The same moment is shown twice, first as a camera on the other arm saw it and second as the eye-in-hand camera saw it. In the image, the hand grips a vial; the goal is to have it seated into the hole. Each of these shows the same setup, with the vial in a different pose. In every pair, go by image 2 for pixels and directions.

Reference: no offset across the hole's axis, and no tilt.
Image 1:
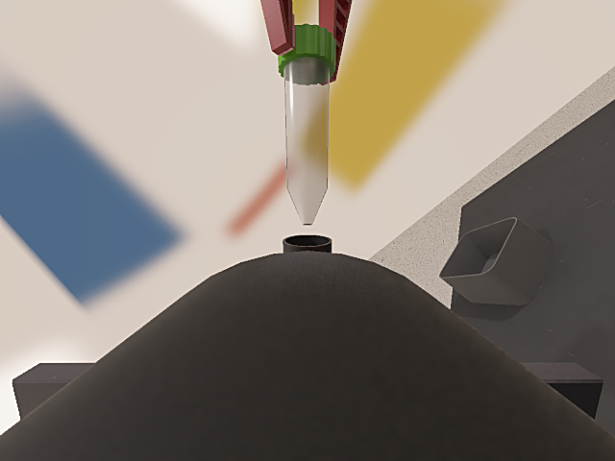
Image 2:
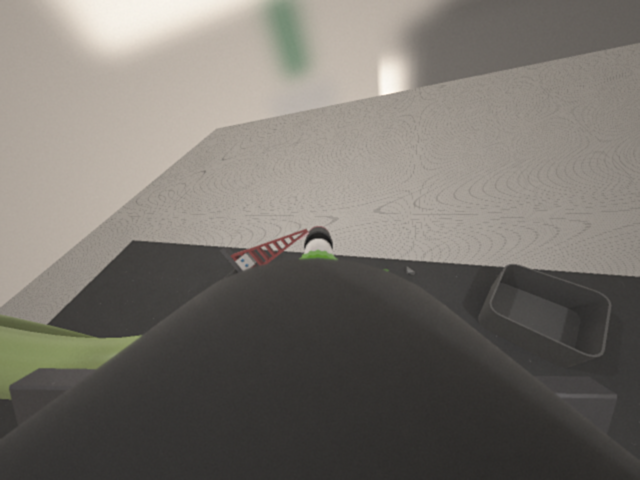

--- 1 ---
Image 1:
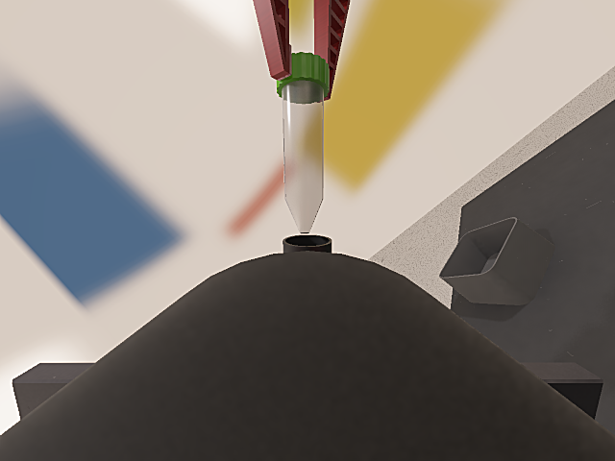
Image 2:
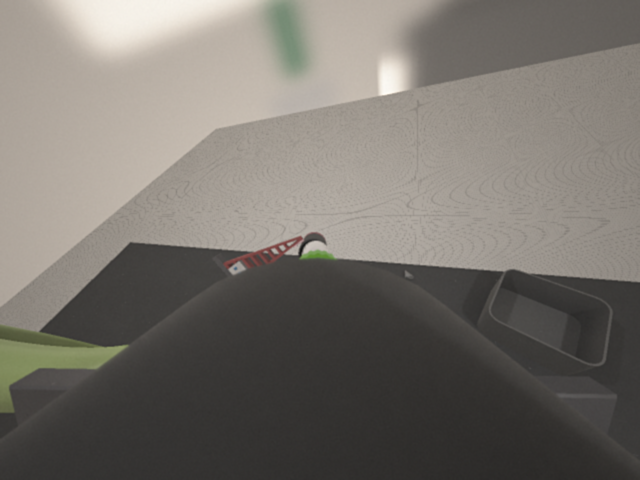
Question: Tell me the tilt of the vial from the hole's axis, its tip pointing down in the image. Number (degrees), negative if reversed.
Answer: 1.9
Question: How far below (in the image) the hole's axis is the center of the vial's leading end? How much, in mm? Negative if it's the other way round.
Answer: -5
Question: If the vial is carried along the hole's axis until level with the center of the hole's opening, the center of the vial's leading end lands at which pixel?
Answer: (315, 249)
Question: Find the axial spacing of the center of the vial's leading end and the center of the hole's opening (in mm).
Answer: 4

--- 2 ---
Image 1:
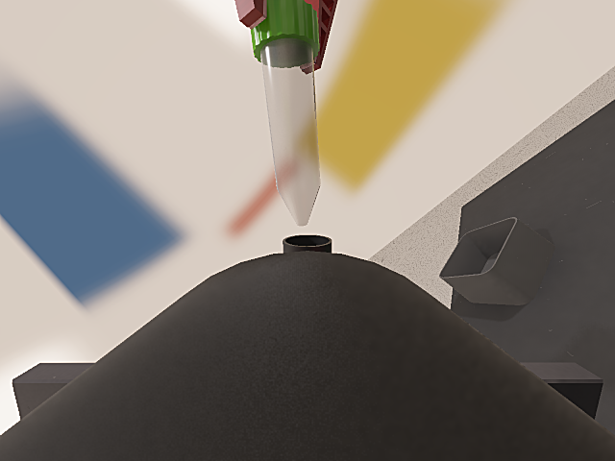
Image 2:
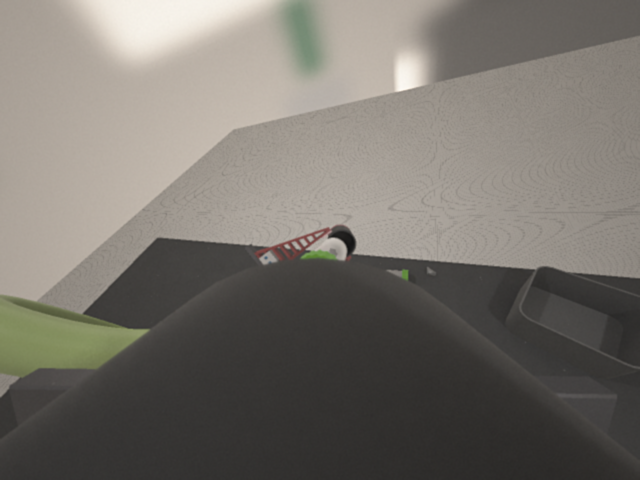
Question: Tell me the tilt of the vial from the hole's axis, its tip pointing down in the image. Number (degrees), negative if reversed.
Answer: -0.6
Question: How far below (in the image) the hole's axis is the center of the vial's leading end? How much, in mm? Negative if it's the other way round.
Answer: 1
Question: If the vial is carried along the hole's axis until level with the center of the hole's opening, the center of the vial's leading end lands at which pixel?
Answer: (336, 244)
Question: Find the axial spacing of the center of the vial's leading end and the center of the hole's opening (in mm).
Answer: 12
